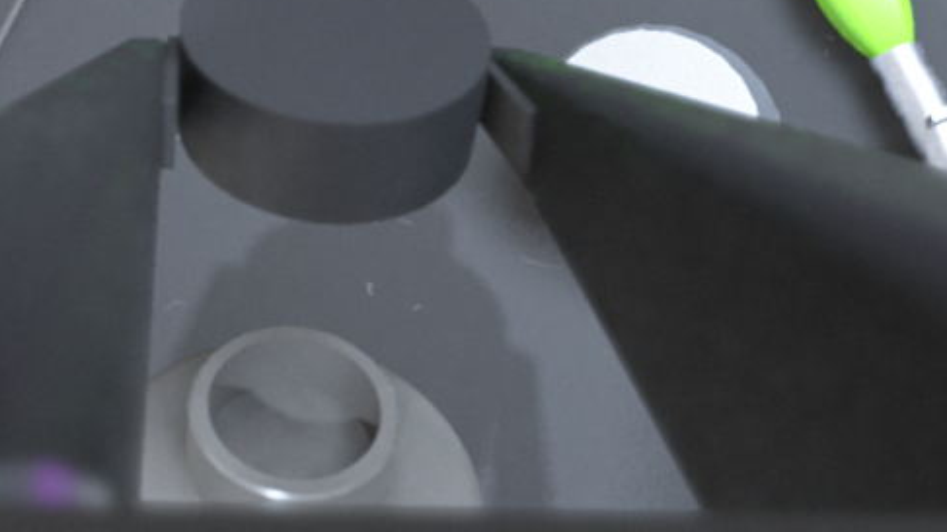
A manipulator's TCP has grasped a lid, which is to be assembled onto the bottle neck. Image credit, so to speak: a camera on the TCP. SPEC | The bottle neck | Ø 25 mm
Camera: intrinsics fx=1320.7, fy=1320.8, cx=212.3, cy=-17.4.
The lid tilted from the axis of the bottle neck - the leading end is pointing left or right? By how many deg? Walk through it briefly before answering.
Leading end at (324, 123)
10 mm back along its center line: (332, 41)
If it were straight, that would be at (332, 42)
The difference has a component of 0.3 px right
At about 10.53 px/mm, that's 0.3 / 10.53 = 0.0 mm
Its tail end leans asin(0.0 / 10) = 0° that way
Answer: 0°

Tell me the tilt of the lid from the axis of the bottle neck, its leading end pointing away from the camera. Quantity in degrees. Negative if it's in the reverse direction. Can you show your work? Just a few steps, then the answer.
If it were straight, the lid would be seen about 51° from end-on
It's seen about 51° from end-on
Its tail end leans 51 - 51 = 0°
Answer: 0
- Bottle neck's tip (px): (294, 404)
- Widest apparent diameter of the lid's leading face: 296 px
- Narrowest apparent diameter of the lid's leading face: 187 px
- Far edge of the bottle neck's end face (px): (302, 327)
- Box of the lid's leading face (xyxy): [177, 37, 472, 226]
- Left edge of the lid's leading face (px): (178, 107)
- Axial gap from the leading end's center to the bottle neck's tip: 43.0 mm
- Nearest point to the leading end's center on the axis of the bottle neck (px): (322, 122)
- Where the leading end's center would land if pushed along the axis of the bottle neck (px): (295, 406)
